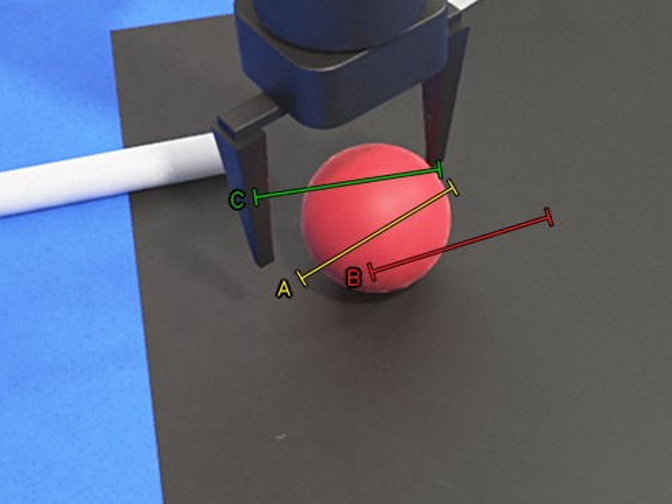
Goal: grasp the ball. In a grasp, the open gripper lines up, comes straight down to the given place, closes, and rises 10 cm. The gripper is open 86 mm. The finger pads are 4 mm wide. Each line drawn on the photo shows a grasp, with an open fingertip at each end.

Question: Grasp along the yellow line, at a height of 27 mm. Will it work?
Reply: Yes.
